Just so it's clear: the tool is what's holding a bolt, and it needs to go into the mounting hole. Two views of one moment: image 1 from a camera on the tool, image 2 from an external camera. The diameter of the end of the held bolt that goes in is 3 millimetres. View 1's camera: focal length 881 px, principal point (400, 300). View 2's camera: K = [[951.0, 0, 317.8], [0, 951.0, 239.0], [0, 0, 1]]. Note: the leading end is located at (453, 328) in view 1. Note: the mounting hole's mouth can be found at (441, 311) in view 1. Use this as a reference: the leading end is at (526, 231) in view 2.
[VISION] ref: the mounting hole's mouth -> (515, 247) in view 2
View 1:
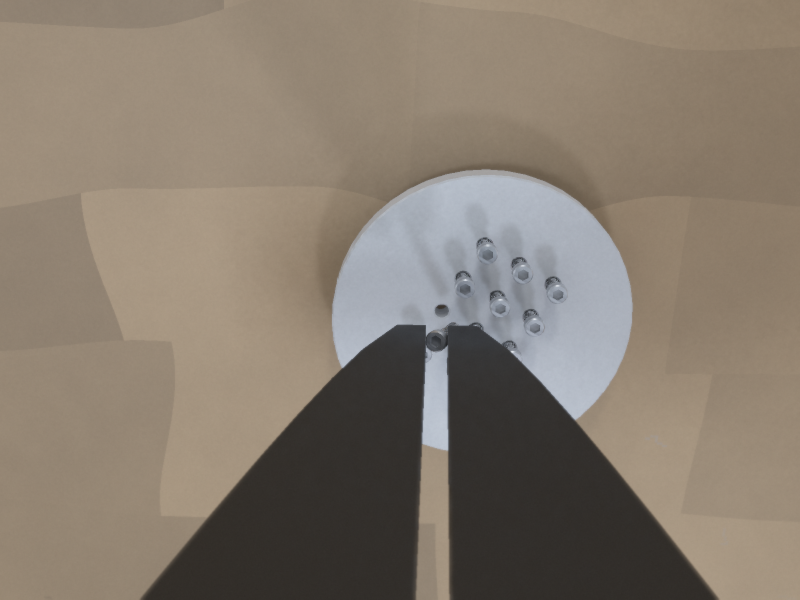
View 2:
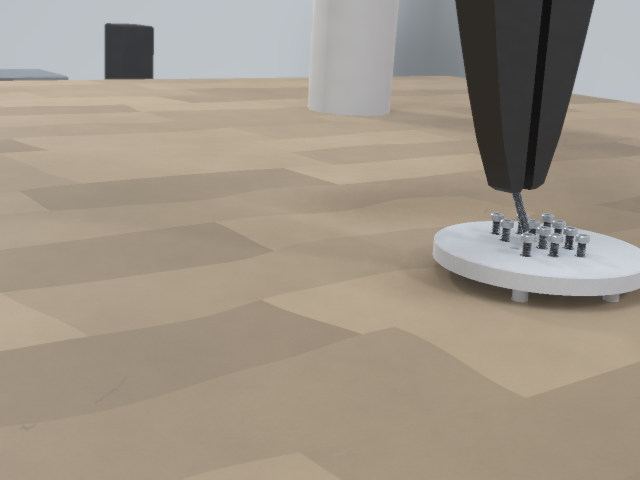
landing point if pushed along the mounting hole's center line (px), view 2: (524, 248)
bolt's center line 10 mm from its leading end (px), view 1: (444, 335)
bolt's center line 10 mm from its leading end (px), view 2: (518, 203)
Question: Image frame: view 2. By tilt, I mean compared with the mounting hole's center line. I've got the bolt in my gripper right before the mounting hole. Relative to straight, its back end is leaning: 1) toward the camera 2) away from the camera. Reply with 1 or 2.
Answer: 1
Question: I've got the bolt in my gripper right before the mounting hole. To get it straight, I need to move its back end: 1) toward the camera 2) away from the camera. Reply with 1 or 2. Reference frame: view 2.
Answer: 2
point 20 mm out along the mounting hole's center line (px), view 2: (521, 188)
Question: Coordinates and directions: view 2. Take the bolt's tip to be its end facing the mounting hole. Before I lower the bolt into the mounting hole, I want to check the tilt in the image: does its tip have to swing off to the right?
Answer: No
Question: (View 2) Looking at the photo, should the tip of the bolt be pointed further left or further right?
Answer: It should be pointed further left.
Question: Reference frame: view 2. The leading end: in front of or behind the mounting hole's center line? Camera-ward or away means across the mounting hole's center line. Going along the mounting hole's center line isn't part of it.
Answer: behind
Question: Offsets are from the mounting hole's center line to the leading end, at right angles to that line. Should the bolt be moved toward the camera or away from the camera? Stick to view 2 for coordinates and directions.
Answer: toward the camera
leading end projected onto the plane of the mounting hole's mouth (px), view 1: (452, 318)
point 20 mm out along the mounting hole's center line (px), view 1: (446, 345)
